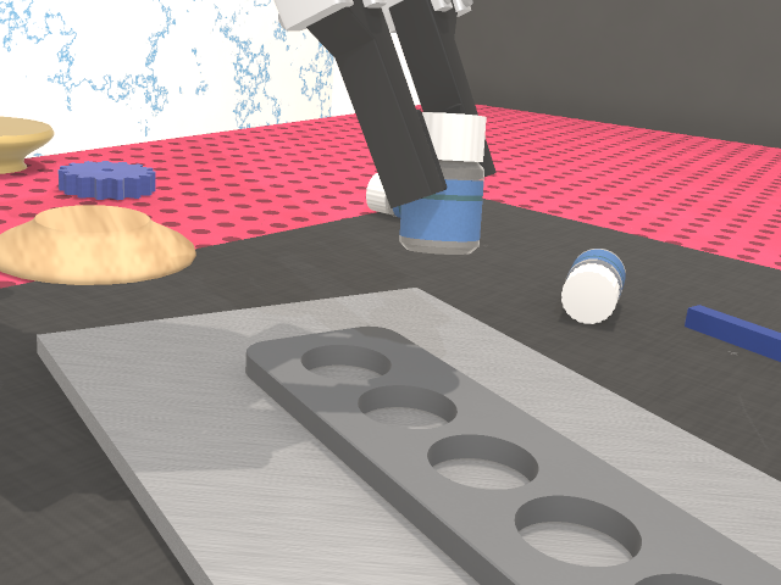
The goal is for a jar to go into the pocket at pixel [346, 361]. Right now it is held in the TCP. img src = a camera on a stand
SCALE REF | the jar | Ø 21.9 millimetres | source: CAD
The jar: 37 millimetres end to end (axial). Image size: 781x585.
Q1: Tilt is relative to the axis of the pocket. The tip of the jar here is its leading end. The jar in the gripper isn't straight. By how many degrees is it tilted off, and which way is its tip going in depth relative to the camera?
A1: 10°, tip toward the camera

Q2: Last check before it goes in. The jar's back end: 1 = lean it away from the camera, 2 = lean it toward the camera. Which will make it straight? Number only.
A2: 2

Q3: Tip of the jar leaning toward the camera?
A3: Yes

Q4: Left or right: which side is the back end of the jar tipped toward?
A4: Left

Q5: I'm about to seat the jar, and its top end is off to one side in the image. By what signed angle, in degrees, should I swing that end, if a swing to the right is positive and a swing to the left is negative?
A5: 2°

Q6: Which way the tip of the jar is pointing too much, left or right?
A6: It points too much to the right.

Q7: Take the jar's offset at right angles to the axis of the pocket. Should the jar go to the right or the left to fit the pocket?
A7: It should go to the left.

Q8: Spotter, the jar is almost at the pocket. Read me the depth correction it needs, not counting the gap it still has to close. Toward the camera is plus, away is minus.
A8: +1.6 mm

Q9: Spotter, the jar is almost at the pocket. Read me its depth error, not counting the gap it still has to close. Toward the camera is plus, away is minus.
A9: -1.6 mm

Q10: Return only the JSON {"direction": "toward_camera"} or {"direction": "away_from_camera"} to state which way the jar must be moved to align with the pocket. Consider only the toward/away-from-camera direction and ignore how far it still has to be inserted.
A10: {"direction": "toward_camera"}
